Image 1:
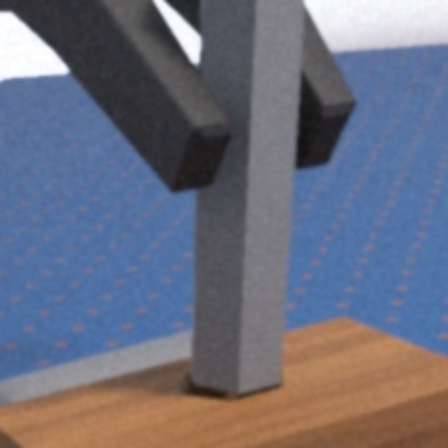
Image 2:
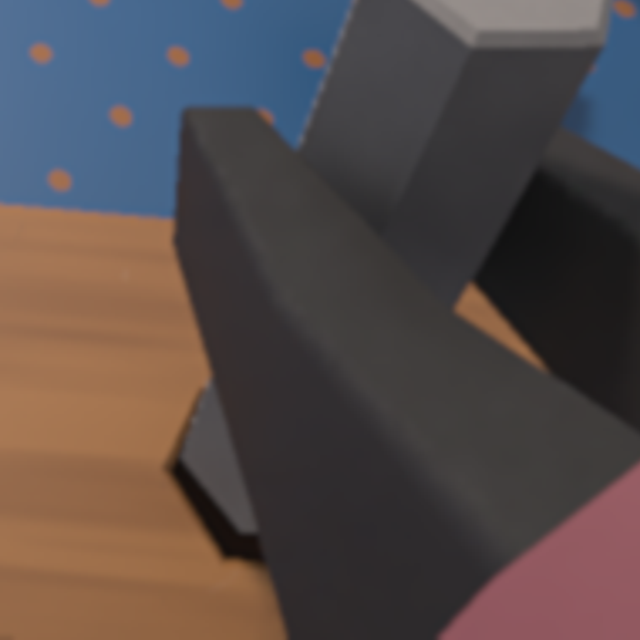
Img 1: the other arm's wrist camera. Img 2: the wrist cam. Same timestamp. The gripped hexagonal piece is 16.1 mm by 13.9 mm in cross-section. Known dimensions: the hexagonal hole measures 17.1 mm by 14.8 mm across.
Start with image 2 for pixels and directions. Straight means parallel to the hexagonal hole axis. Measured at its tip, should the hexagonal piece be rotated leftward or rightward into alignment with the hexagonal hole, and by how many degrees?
Leftward, 3°
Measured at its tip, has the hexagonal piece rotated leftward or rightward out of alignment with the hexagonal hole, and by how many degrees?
Rightward, 3°
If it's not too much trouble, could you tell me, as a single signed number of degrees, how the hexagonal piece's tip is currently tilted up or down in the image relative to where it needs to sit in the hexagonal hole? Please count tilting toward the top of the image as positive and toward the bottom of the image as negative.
-8°
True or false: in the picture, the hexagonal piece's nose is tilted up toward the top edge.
False
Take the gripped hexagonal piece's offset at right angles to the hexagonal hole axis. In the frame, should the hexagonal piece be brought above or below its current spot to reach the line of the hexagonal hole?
Below
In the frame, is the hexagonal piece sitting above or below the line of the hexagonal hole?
Above
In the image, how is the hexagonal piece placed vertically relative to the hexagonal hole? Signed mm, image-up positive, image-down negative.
+1.3 mm
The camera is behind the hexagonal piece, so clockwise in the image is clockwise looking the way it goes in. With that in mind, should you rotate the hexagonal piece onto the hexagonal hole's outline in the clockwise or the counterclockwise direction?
Rotate it in the clockwise direction.
